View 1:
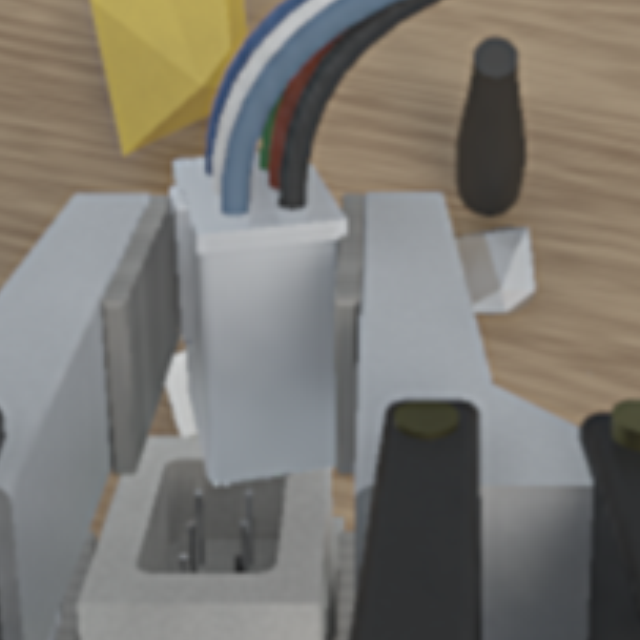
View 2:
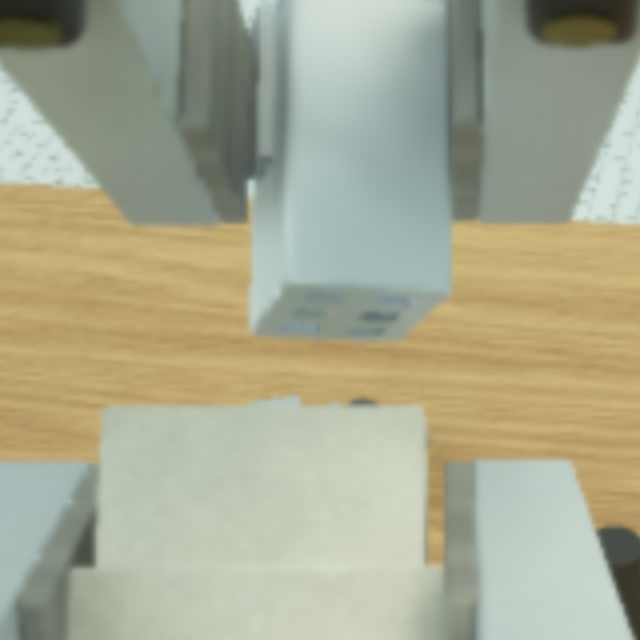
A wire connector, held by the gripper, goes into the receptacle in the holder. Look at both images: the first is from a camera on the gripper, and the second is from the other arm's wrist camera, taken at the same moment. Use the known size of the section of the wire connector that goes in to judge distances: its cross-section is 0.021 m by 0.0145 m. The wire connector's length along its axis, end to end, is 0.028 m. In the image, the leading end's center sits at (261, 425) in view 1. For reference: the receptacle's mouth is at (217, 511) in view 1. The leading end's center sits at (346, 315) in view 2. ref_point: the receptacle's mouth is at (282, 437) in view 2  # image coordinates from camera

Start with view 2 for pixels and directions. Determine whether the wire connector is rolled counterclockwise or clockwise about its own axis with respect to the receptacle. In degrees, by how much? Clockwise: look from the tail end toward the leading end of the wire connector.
Counterclockwise, 15°
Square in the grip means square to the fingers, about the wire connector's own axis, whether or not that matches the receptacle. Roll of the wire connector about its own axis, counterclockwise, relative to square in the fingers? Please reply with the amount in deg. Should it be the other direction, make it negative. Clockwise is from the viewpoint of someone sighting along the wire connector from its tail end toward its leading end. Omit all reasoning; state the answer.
15
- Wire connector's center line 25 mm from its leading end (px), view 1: (255, 217)
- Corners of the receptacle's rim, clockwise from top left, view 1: (166, 458), (289, 458), (275, 573), (133, 573)
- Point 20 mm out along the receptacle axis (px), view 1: (210, 352)
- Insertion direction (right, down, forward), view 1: [0.01, 0.97, 0.24]
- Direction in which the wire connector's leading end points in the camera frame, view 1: [0.01, 0.97, 0.24]
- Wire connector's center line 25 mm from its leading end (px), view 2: (348, 52)
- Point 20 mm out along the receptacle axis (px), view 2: (287, 216)
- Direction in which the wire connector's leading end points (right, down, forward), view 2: [0.01, 0.97, -0.25]
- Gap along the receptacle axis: 10.9 mm
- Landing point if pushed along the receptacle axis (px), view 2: (345, 437)
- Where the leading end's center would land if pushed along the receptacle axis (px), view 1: (264, 510)
